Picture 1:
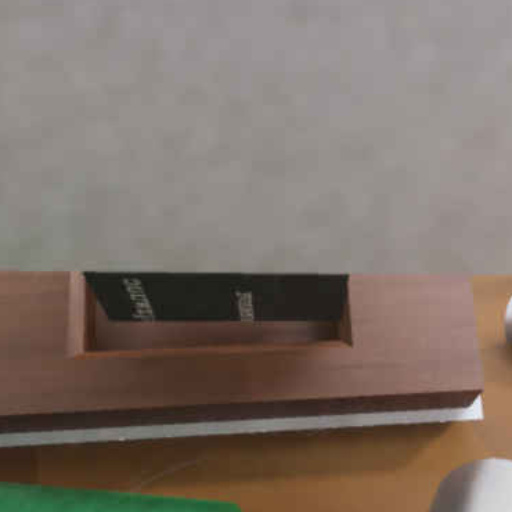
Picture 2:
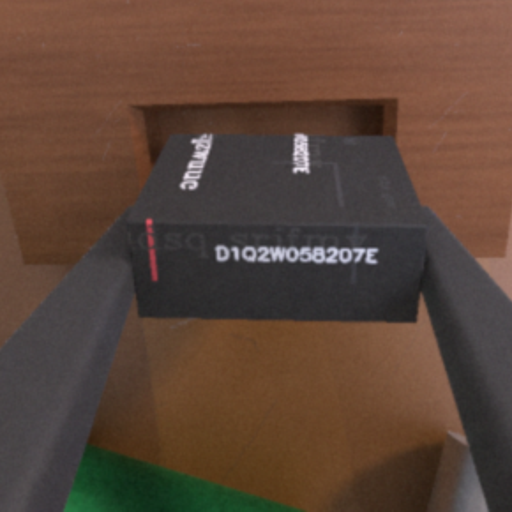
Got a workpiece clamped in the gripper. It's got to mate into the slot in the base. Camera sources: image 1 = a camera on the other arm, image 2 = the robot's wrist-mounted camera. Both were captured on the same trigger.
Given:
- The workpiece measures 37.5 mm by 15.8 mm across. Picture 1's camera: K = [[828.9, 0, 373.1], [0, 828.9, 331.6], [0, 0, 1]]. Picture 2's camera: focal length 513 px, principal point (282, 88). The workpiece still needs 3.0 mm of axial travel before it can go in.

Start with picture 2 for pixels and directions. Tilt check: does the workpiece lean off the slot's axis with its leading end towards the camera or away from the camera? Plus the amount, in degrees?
0.0 degrees
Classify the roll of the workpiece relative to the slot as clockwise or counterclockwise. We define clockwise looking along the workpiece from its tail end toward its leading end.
clockwise
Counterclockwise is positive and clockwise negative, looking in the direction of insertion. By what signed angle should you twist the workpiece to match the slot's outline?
+2.3°
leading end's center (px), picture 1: (228, 278)
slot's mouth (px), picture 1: (211, 284)
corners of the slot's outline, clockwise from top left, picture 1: (84, 233), (332, 225), (340, 336), (79, 348)
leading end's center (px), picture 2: (281, 174)
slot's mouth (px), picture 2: (264, 165)
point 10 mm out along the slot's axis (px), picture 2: (261, 196)
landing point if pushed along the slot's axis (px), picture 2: (282, 166)
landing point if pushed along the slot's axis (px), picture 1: (229, 285)
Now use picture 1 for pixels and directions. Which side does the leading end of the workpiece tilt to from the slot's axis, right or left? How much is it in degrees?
0.0 degrees
